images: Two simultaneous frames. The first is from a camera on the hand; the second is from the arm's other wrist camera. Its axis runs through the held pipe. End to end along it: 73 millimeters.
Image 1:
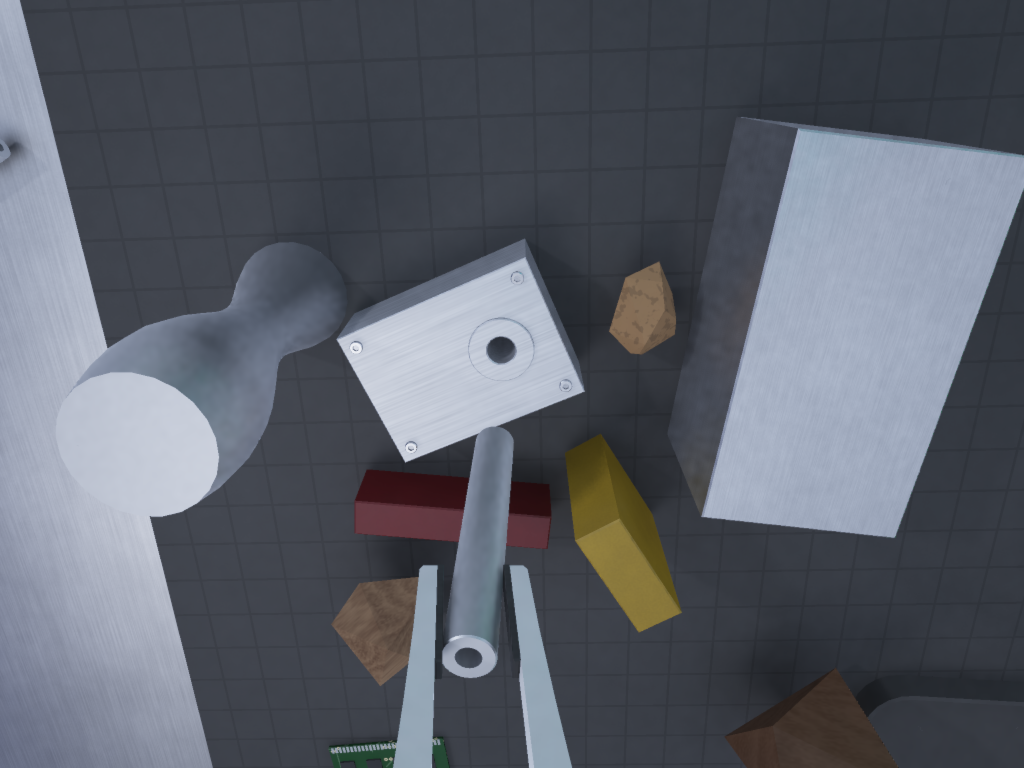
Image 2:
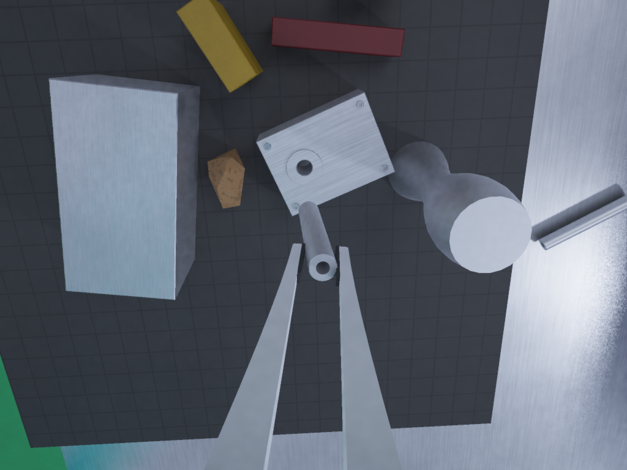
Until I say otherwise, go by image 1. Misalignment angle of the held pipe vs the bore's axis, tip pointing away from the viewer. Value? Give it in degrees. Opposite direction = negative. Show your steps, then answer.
If it were straight, the held pipe would be seen about 27° from end-on
It's seen about 31° from end-on
Its rear end leans 31 - 27 = 4° away from the viewer, so its tip points toward the viewer
Answer: -4

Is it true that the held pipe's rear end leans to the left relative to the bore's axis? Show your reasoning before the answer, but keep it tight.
Tip at [494, 443]
50 mm back along its center line: [479, 569]
If it were straight, that would be at [486, 558]
The difference has a component of 6.7 px to the left
At about 5.02 px/mm, that's 6.7 / 5.02 = 1.3 mm
Its rear end leans asin(1.3 / 50) = 1° that way, so its tip points to the right
Answer: yes

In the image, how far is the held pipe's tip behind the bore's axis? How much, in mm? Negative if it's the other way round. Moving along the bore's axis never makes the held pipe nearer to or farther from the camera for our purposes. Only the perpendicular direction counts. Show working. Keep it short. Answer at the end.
Image 1: tip at [494, 443], bore at [501, 350]
Image 2: tip at [308, 211], bore at [304, 167]
Let g be the gap along the axis, d the offset away from image 1's camera, and s the offset to the right in image 1
s ≈ 0.0 mm
In image 1 it looks 24.1 mm out along the axis: 0.35 g + 0.94 d = 24.1
In image 2 it looks 21.2 mm out along the axis: 0.23 g - 0.96 d - 0.18 s = 21.2
Solving: g = 78.0 mm, d = -3.4 mm
Answer: -3.4
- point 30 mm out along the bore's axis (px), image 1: [499, 382]
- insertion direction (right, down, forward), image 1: [0.02, -0.38, 0.93]
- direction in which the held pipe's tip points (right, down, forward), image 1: [0.05, -0.42, 0.90]
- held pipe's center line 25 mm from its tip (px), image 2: [312, 226]
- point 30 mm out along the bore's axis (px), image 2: [306, 179]
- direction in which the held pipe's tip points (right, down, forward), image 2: [-0.06, -0.30, 0.95]
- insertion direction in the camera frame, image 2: [-0.03, -0.35, 0.93]
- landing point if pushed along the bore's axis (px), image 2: [304, 173]
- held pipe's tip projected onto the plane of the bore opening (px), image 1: [501, 341]

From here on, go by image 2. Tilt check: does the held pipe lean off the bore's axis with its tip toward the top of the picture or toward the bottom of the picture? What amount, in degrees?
down, 3°

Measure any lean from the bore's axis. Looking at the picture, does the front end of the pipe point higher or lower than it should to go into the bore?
lower
